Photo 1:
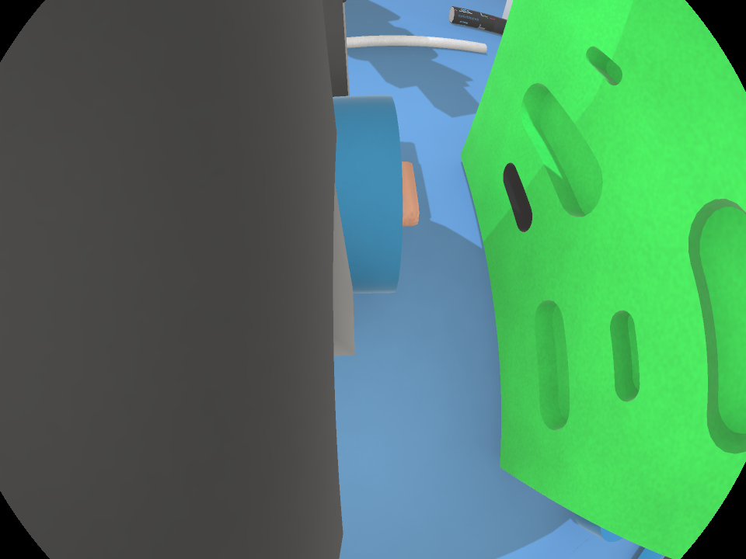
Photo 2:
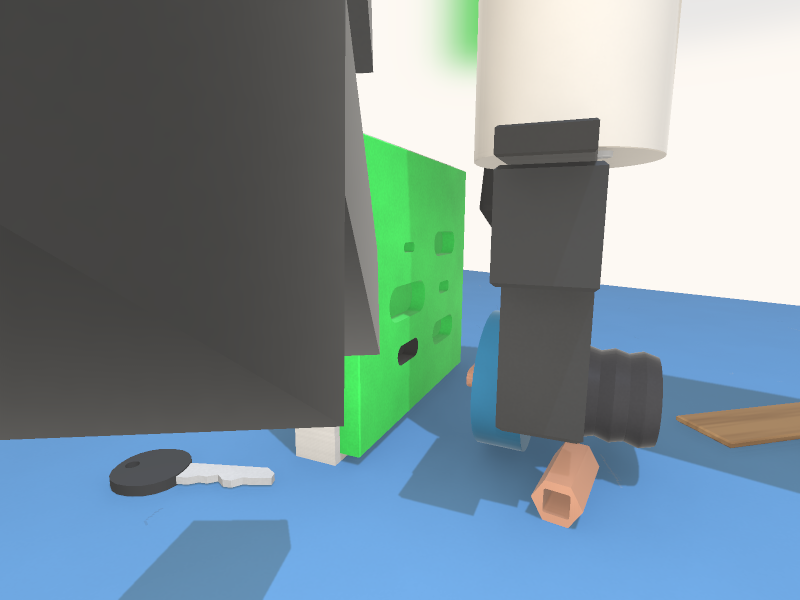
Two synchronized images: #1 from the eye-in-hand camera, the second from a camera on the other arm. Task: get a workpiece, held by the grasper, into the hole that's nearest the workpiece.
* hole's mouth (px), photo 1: (516, 195)
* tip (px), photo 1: (414, 191)
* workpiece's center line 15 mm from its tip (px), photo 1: (352, 192)
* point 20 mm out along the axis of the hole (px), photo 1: (443, 189)
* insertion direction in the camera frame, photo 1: [1.00, -0.02, 0.00]
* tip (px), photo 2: (473, 372)
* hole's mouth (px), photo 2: (408, 351)
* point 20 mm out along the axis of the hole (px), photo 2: (458, 357)
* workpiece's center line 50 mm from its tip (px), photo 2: (628, 396)
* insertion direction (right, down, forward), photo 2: [-0.91, -0.07, 0.40]
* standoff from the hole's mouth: 26.2 mm
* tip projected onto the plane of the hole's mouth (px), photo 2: (406, 362)
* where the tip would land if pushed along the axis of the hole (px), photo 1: (507, 197)
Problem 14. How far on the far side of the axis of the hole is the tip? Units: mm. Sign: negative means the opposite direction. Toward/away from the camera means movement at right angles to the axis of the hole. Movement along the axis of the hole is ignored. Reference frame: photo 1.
4.5
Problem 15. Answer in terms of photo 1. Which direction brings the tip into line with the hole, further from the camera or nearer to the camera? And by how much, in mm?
nearer, 4.5 mm
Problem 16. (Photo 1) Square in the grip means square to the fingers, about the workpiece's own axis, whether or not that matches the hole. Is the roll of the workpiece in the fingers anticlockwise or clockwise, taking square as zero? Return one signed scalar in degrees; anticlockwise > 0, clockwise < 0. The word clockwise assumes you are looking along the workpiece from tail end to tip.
0.0
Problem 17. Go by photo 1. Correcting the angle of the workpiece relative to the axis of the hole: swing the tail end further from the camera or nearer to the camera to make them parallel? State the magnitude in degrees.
nearer, 0.7°
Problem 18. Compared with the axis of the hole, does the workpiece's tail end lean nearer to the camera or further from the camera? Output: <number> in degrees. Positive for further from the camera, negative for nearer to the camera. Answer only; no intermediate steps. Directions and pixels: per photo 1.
0.7
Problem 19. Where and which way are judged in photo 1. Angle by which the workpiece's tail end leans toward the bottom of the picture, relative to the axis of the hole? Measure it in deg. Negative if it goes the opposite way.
0.5
